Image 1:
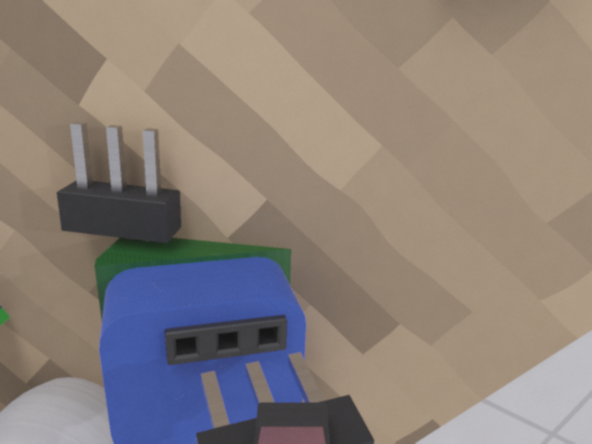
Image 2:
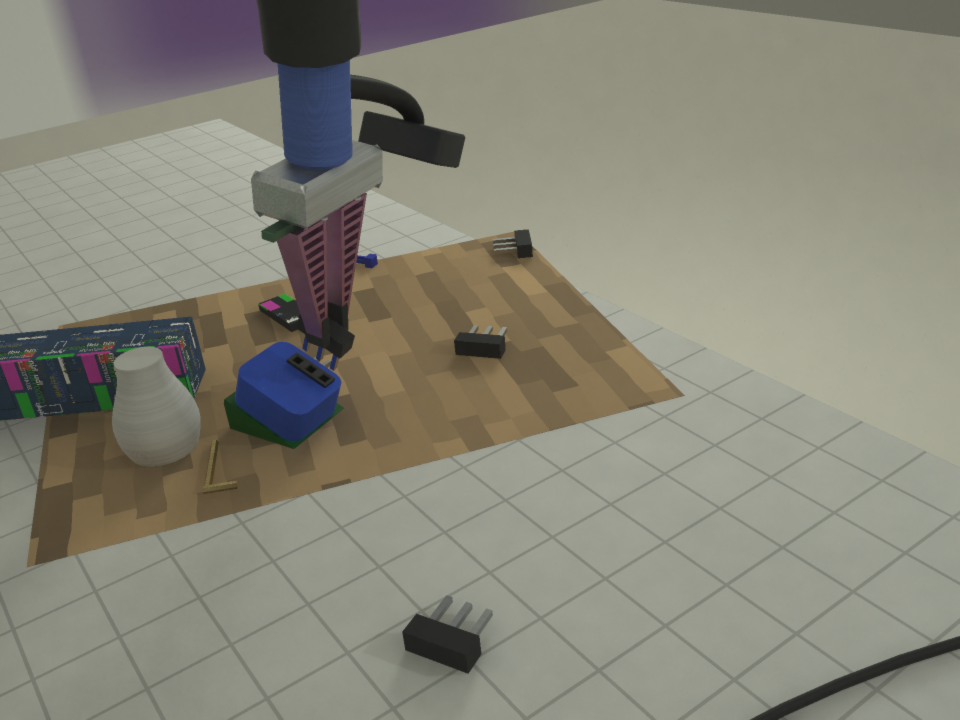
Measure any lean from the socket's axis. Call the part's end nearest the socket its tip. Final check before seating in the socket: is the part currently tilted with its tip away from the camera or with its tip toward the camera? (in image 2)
It is tilted with its tip 7° away from the camera.

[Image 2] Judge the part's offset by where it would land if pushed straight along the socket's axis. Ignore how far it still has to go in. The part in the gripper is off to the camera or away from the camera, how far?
To the camera, 2 mm.

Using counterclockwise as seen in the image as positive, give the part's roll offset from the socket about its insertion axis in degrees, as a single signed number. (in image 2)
2

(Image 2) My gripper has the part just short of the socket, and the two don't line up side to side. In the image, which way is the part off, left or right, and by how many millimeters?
Right, 4 mm

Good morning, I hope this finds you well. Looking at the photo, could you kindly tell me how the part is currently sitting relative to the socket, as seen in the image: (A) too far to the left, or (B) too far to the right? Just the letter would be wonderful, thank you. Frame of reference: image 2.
B
